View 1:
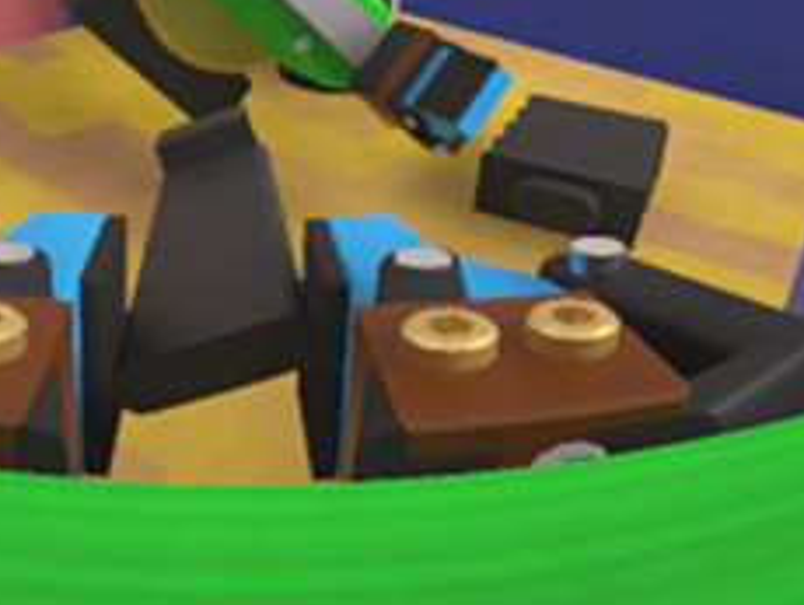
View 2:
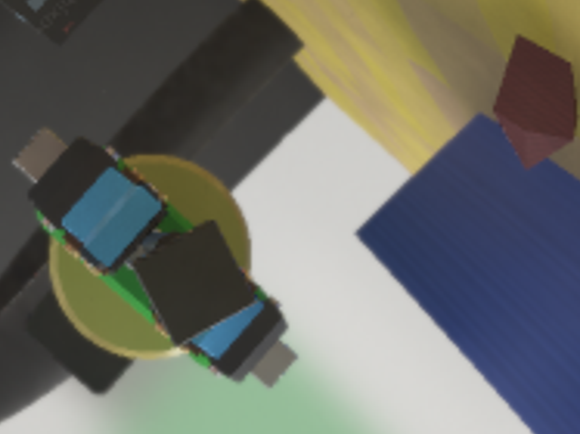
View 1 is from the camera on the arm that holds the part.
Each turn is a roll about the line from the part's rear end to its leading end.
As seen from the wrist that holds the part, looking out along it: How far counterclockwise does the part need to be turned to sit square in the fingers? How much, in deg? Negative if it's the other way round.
-20

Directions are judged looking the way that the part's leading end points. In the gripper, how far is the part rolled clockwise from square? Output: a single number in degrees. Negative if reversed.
-20

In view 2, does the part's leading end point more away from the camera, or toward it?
Toward

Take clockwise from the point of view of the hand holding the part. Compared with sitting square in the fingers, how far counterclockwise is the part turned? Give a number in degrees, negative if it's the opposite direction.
+20

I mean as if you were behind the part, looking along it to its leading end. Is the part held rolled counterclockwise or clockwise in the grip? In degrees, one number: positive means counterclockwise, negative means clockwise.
+20
